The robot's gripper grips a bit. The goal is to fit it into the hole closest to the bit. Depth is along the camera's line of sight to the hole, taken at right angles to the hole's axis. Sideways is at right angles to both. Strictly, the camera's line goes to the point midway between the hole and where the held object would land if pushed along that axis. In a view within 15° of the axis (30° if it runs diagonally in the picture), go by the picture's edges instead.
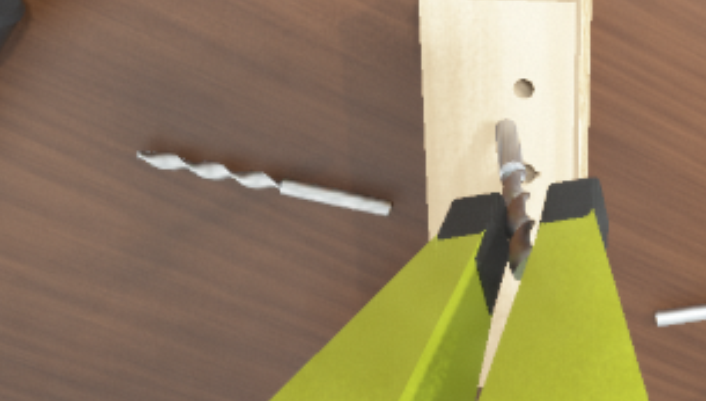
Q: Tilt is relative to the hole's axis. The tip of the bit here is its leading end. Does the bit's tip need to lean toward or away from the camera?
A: It needs to lean toward the camera.
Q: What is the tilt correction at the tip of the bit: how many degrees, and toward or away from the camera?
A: 13° toward the camera
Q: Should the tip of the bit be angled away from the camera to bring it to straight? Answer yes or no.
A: no
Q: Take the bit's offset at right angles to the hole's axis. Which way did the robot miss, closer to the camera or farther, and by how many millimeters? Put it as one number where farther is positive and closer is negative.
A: -1.1 mm
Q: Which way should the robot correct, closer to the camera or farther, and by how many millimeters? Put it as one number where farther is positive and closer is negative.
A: +1.1 mm
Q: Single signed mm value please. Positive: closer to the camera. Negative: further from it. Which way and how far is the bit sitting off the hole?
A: 1.1
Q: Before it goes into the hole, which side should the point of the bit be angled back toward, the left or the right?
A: It should be angled back toward the right.
